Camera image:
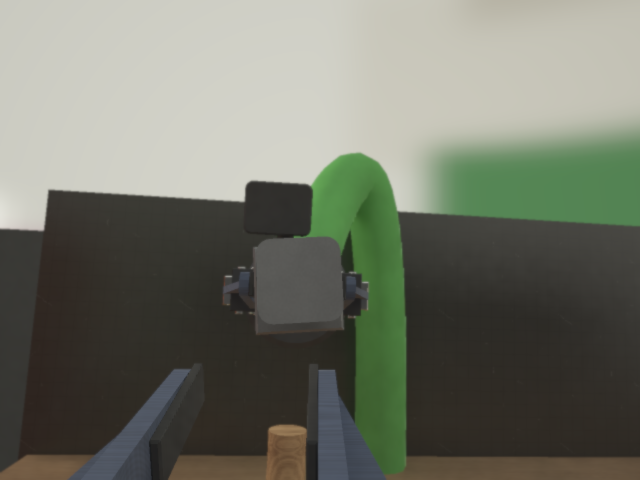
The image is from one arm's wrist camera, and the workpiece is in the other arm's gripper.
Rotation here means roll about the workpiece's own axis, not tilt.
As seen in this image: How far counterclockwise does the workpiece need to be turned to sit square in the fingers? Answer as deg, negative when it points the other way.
-5
